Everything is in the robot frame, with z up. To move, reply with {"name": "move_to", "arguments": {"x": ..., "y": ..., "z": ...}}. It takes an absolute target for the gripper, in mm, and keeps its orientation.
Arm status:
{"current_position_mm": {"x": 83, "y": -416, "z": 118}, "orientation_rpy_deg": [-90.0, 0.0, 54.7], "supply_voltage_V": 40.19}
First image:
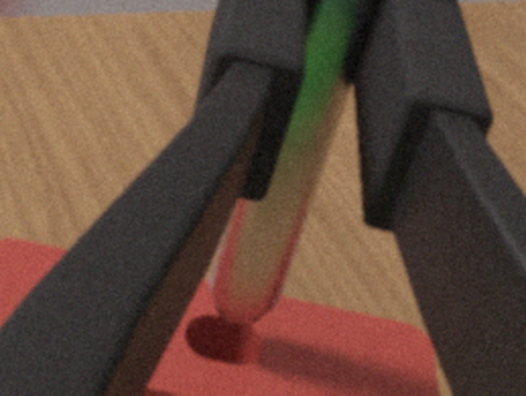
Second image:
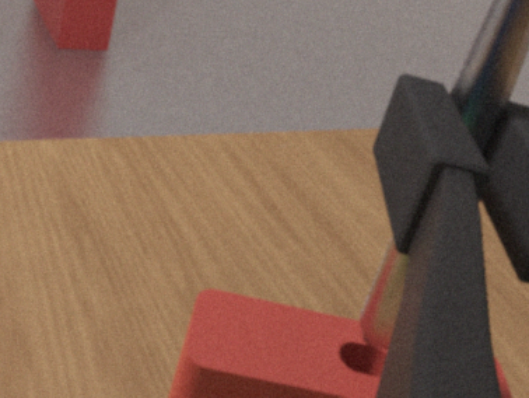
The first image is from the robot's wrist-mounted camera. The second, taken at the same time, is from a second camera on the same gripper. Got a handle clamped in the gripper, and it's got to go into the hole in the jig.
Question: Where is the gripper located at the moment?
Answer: {"x": 83, "y": -416, "z": 118}
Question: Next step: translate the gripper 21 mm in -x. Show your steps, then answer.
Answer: Now at {"x": 83, "y": -416, "z": 118}
Move by {"x": -21, "y": 0, "z": 0}
x: 83 - 21 = 62
y: -416 + 0 = -416
z: 118 + 0 = 118
Answer: {"name": "move_to", "arguments": {"x": 62, "y": -416, "z": 118}}
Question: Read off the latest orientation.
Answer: [-90.0, 0.0, 54.7]
